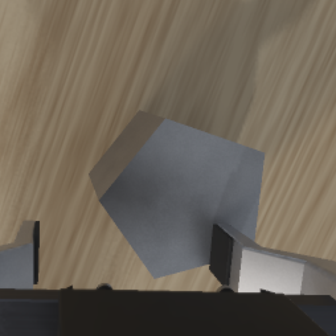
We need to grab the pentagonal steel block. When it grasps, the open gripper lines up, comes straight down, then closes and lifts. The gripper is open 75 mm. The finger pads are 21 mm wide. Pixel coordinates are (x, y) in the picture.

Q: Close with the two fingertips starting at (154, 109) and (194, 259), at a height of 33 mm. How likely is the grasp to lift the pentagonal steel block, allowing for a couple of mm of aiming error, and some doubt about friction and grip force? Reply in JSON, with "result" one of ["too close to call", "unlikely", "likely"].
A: {"result": "likely"}
